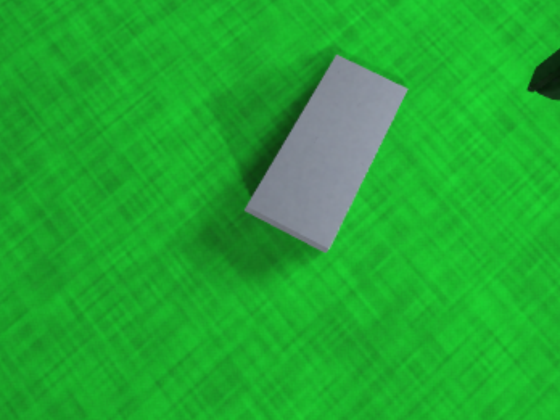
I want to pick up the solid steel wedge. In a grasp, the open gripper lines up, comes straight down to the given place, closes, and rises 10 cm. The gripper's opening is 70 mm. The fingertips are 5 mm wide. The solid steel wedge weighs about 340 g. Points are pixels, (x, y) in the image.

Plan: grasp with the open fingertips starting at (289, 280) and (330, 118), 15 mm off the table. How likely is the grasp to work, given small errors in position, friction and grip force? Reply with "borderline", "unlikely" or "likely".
unlikely
